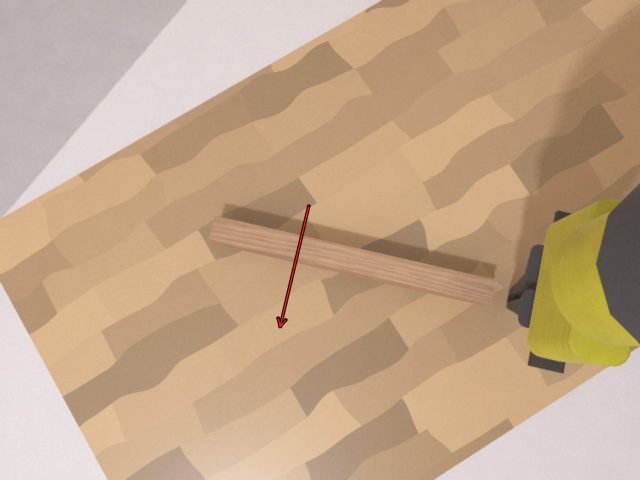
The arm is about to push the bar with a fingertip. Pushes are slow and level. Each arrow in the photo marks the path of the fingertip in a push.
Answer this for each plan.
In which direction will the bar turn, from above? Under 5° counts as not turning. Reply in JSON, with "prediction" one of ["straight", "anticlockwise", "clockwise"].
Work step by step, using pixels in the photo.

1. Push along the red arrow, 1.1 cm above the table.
Center of mass: (351, 261)
Path: (308, 205) to (280, 326)
Looking along the push, its line passes 3.7 cm right of the center of mass.
Pushing on the right turns it counterclockwise.
Answer: {"prediction": "anticlockwise"}
